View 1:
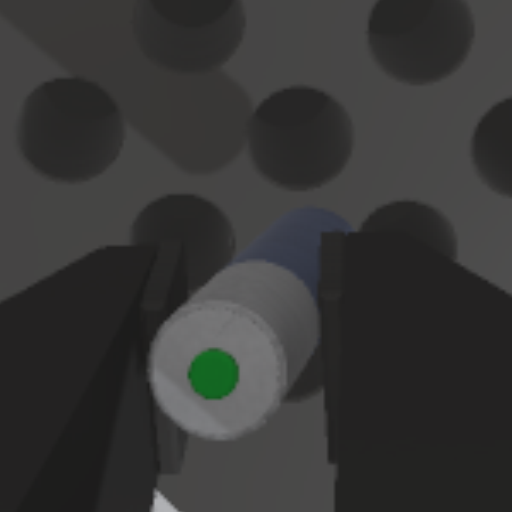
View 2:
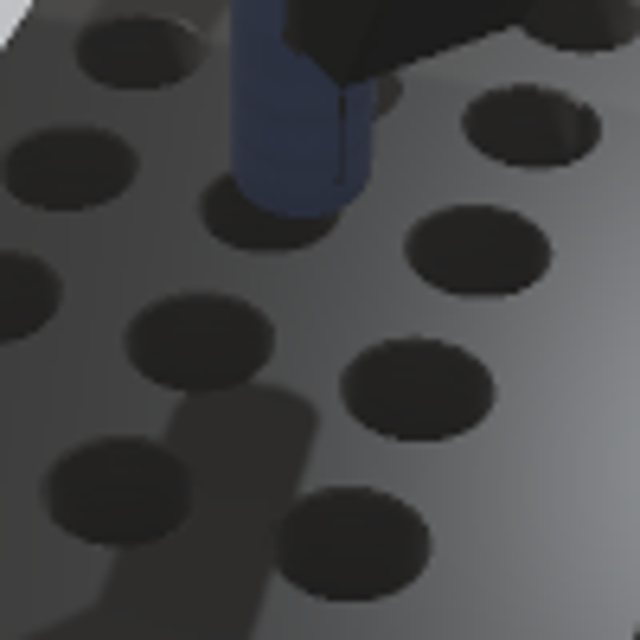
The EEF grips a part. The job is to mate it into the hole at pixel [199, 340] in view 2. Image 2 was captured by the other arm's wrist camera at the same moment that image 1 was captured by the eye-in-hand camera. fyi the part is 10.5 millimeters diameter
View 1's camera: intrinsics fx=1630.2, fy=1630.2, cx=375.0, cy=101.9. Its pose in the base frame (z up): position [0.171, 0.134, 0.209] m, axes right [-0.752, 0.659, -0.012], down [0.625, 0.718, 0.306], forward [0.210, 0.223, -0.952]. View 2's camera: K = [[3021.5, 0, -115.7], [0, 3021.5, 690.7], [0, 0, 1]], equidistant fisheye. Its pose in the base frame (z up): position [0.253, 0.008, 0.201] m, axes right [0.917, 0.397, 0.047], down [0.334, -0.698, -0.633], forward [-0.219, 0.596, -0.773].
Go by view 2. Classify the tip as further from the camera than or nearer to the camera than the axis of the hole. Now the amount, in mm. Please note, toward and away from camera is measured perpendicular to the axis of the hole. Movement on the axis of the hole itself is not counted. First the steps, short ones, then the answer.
View 2: tip at (301,164), hole at (199,340)
View 1: tip at (312,258), hole at (299,138)
Let g be the gap along the axis, d the offset away from view 2's camera, and s the offset to the right in view 2
s ≈ 7.8 mm
In view 2 it looks 12.9 mm out along the axis: 0.76 g + 0.65 d - 0.01 s = 12.9
In view 1 it looks -1.4 mm across the axis (right is positive): 0.74 d - 0.67 s = -1.4
Solving: g = 12.7 mm, d = 5.2 mm
So: 5.2 mm further
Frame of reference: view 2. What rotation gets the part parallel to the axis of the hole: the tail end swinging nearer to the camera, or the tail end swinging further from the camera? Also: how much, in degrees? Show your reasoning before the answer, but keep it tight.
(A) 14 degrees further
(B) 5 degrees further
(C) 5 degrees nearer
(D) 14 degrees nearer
If it were straight, the part would be seen about 52° from end-on
It's seen about 38° from end-on
Its tail end leans 52 - 38 = 14° nearer to the camera, so its tip points further from the camera
So: A
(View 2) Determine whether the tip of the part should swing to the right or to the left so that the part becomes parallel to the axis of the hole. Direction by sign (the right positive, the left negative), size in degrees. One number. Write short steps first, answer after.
Tip at (301,164)
10 mm back along its center line: (303,78)
If it were straight, that would be at (301,54)
The difference has a component of 1.3 px to the right
At about 13.97 px/mm, that's 1.3 / 13.97 = 0.1 mm
Its tail end leans asin(0.1 / 10) = 1° that way, so its tip points to the left
So: 1
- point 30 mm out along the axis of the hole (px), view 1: (317,216)
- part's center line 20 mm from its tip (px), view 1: (275,301)
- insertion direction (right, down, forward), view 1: [-0.10, -0.21, 0.97]
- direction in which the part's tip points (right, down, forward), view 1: [0.12, -0.10, 0.99]
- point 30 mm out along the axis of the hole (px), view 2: (189,13)
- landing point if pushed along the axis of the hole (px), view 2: (301,297)
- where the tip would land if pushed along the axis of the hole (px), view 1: (304,221)
